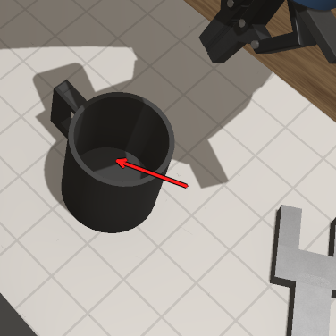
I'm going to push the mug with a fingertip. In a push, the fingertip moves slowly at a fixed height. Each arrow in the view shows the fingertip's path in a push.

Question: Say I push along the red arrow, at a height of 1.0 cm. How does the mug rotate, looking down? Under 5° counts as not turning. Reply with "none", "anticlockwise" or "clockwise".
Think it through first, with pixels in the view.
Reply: The push goes from (186, 186) to (117, 160).
In the view, it goes mostly left.
The center of mass is at (108, 161). Projected to the push's height, it's at (104, 176).
The push's line passes above the center of mass.
Pushing left, above the center of mass, turns it counterclockwise.
Answer: anticlockwise
